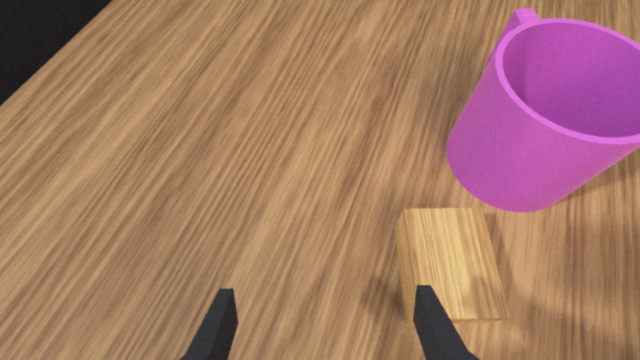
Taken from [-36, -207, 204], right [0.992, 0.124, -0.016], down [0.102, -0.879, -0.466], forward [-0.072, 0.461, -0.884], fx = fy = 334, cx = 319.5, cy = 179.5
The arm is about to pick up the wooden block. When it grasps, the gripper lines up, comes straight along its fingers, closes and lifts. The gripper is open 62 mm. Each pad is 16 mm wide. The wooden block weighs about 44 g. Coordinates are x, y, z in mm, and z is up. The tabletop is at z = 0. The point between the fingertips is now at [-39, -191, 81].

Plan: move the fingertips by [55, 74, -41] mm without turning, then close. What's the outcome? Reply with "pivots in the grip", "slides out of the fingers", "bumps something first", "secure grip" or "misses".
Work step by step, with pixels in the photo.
Open fingertips: [385, 187] and [498, 184]
Their height above the table: 39 mm
Way in: clear.
Between the pads: nothing. They close 6 mm to the side of it.
Answer: misses

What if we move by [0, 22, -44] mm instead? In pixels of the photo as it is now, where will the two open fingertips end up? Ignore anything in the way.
[267, 270] and [393, 268]

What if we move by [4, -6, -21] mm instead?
[256, 329] and [413, 327]
